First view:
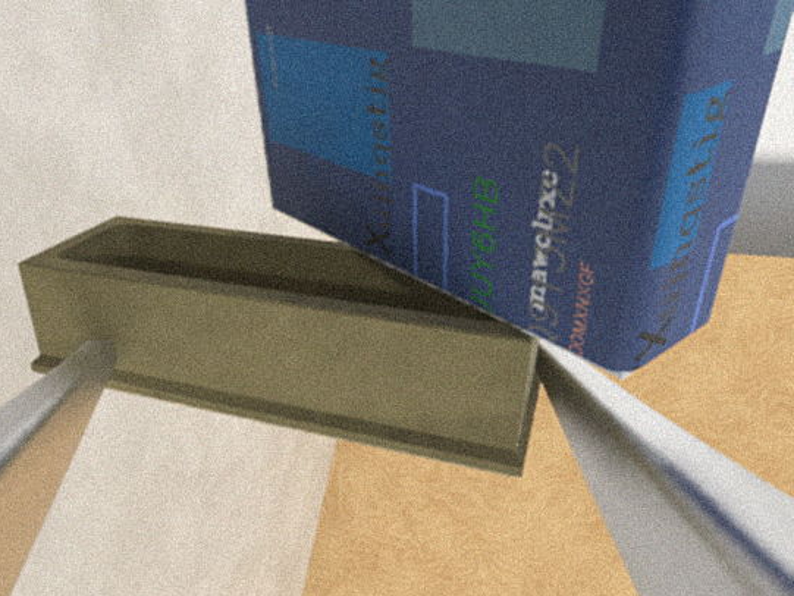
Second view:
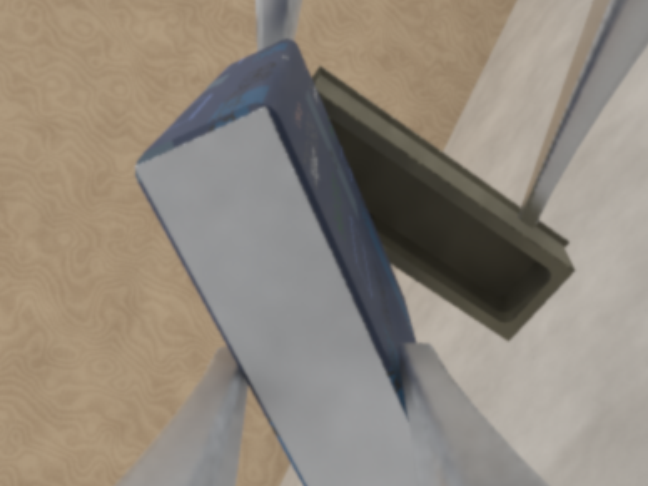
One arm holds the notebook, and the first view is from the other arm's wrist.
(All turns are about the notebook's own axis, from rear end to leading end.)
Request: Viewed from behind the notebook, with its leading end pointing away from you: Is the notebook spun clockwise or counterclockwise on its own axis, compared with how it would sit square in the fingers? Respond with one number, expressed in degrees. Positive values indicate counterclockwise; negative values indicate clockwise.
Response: 23

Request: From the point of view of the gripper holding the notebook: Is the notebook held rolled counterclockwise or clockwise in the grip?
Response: counterclockwise

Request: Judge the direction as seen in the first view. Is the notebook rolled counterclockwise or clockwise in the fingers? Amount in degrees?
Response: counterclockwise, 23°

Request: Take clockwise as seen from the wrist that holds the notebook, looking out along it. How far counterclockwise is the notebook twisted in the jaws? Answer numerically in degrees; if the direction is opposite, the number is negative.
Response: 23
